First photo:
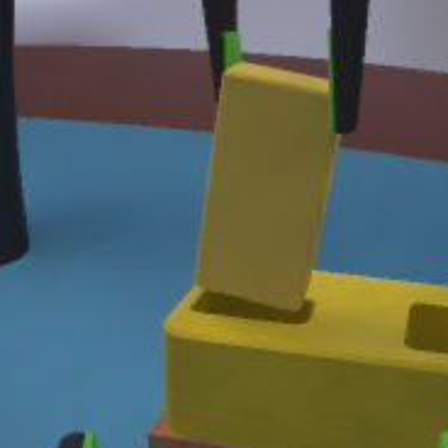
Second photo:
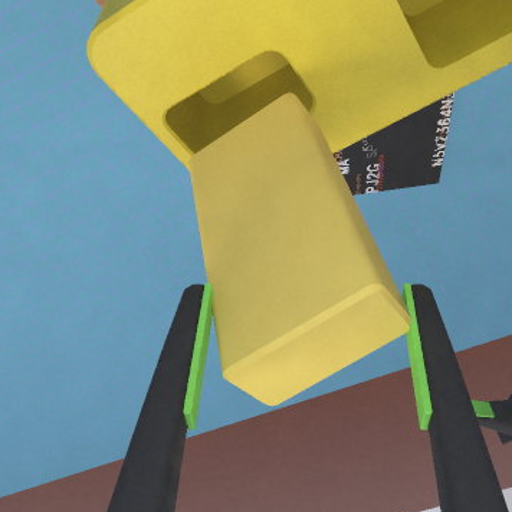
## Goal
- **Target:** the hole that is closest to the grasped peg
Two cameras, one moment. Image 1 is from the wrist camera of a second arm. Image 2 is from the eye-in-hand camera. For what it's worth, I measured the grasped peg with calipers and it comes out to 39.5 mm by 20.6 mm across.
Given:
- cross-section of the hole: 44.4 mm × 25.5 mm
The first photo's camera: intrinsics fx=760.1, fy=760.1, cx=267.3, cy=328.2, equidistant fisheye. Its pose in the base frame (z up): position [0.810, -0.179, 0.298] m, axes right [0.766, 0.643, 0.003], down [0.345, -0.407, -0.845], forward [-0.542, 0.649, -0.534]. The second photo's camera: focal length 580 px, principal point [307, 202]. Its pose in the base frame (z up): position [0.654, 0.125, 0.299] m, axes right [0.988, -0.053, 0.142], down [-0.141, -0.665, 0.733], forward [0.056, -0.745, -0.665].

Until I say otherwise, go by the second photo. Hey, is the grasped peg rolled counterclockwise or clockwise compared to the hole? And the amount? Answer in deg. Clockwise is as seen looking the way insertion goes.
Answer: 0°
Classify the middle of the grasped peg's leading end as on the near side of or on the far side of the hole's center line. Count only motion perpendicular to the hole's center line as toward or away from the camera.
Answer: far side
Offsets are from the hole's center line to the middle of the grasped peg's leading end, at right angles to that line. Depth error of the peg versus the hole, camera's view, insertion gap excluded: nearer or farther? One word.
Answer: farther
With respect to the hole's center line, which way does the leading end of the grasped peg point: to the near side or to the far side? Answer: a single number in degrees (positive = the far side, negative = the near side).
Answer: 1
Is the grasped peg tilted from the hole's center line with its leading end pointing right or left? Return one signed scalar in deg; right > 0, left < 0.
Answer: -10
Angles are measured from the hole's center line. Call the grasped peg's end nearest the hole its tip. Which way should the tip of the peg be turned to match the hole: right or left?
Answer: Right
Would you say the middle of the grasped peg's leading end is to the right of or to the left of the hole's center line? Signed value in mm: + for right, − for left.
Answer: 5
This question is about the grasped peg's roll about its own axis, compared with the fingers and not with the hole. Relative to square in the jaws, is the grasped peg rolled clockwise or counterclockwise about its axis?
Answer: counterclockwise
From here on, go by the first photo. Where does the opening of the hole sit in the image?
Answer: [253, 304]
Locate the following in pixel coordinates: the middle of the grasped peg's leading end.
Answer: [251, 288]
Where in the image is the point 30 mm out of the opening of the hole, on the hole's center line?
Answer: [255, 228]
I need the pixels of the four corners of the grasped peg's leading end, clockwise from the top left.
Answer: [210, 265], [305, 290], [295, 312], [195, 286]
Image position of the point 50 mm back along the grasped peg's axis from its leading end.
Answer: [273, 159]
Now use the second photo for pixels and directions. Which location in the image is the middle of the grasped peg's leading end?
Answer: [255, 145]
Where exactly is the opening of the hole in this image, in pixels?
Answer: [239, 112]
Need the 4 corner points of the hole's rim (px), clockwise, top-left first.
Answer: [157, 116], [276, 46], [319, 108], [207, 169]
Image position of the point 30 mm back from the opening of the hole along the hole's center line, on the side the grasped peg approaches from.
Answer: [238, 170]
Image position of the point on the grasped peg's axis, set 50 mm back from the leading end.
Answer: [290, 257]
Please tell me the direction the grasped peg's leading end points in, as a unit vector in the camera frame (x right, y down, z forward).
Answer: [-0.24, -0.63, 0.73]
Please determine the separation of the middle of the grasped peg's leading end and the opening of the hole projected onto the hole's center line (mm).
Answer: 10 mm
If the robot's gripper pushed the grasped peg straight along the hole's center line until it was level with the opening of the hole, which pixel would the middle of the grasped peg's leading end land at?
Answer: [255, 128]
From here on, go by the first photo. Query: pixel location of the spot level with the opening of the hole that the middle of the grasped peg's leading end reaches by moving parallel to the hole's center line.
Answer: [250, 312]
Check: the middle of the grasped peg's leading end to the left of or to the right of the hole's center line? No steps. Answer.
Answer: left
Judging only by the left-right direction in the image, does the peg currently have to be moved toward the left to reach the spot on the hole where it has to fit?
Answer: No
